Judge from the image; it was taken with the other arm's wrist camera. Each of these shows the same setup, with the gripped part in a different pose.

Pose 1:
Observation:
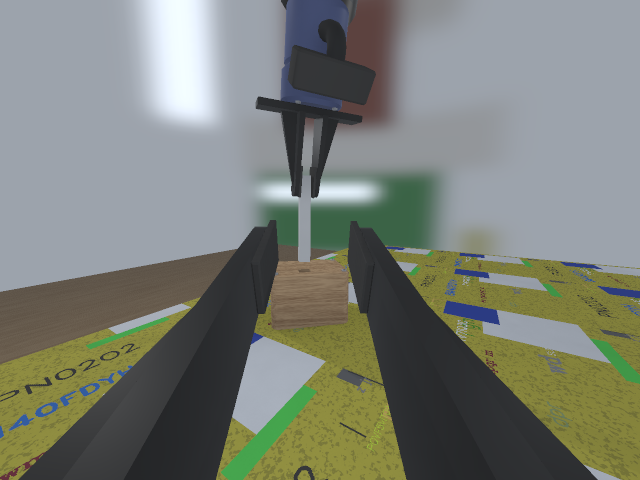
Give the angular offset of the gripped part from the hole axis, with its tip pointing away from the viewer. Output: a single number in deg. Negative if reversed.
-5
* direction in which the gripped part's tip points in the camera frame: [-0.01, 1.00, 0.06]
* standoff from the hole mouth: 9.9 mm

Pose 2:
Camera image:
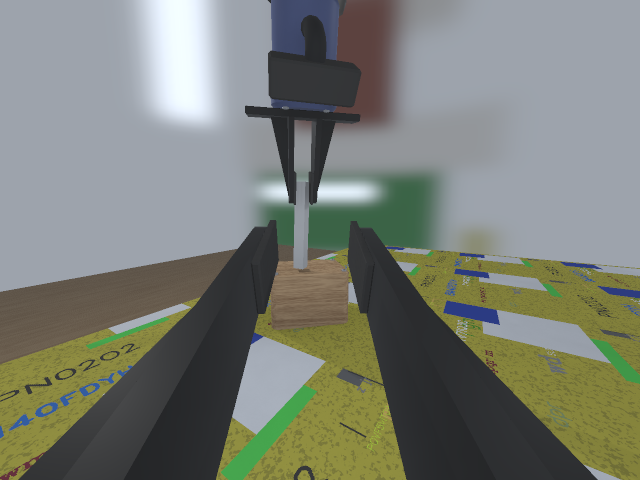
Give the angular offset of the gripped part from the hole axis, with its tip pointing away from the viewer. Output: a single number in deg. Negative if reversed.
2
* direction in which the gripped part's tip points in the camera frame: [-0.04, 0.98, 0.17]
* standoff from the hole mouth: 3.2 mm

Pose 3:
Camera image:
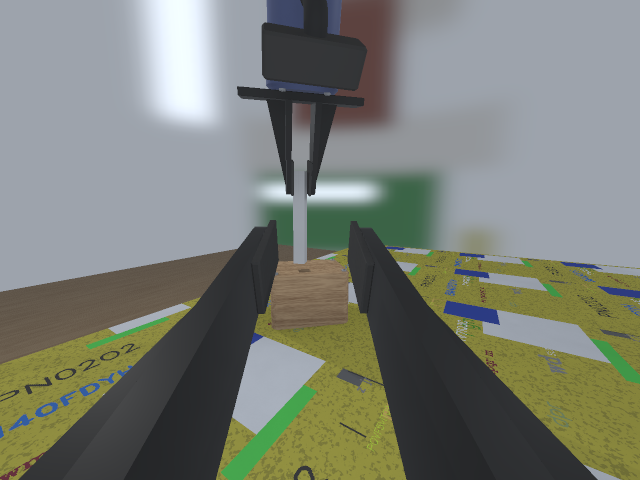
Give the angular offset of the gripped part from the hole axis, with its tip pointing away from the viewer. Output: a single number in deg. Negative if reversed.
3
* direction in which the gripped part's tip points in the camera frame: [-0.01, 0.98, 0.18]
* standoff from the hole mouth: 11.5 mm

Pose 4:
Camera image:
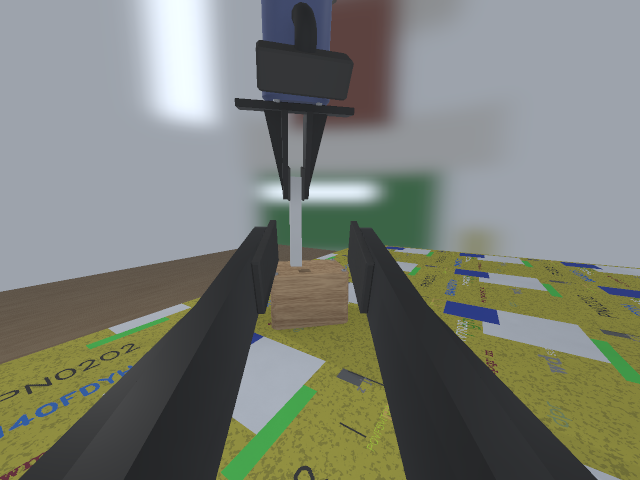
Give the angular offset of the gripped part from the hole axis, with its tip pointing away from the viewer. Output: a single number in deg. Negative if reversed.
0
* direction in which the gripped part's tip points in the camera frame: [-0.01, 0.99, 0.14]
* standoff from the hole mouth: 7.1 mm

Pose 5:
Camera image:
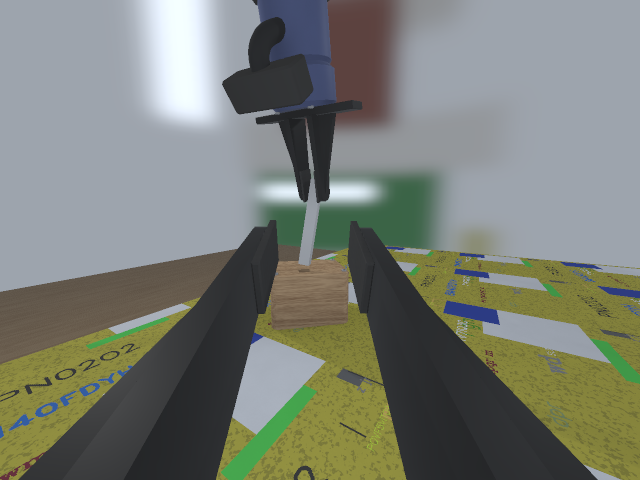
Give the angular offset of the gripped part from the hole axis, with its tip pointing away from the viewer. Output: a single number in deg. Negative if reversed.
-1
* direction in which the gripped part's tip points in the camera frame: [-0.15, 0.98, 0.11]
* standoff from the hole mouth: 6.8 mm

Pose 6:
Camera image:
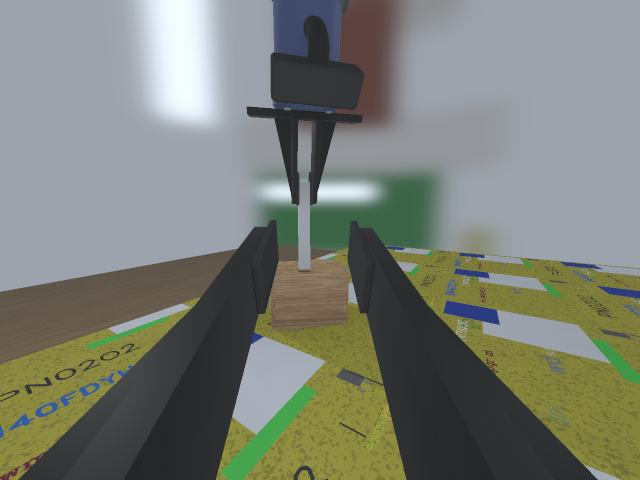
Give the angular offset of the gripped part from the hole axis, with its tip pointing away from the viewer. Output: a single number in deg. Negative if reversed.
0
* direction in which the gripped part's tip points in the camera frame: [0.00, 0.99, 0.14]
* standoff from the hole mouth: 2.6 mm

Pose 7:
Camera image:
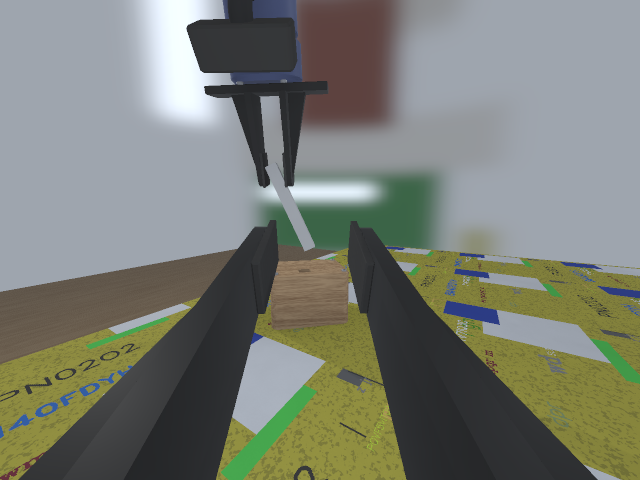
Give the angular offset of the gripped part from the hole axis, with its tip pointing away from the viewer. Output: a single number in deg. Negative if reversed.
3
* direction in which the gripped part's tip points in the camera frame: [0.41, 0.89, 0.20]
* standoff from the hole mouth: 25.4 mm
